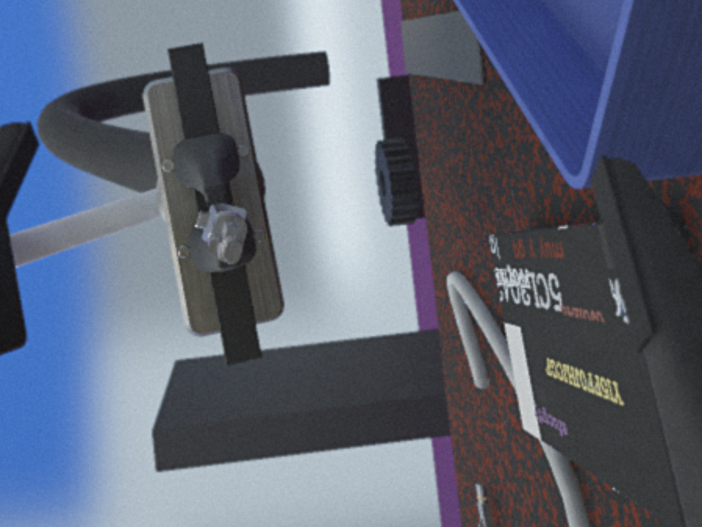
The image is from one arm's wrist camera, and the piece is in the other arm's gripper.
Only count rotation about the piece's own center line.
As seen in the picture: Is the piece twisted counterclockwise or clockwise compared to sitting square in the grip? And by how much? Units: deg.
clockwise, 26°

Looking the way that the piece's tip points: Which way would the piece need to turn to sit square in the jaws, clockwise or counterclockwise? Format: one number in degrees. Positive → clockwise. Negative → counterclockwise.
+26

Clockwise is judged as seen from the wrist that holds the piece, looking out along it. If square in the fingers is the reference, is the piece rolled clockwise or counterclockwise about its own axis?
counterclockwise
